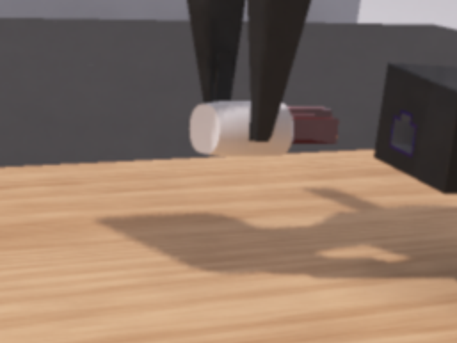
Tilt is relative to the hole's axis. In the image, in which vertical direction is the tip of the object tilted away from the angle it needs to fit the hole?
Up
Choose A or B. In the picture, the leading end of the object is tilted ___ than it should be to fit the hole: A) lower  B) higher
B
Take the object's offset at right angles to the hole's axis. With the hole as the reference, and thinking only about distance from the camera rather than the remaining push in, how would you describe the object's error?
Further from the camera than the target
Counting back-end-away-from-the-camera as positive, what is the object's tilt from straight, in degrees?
-11 degrees
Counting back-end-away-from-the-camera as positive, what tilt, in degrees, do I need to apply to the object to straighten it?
11 degrees
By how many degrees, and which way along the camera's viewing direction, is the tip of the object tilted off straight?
11° away from the camera
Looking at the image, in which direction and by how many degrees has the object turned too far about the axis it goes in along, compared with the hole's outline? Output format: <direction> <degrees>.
counterclockwise 7
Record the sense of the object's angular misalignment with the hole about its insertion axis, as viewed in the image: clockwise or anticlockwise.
anticlockwise
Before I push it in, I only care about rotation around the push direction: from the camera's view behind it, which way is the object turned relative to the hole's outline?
Counterclockwise
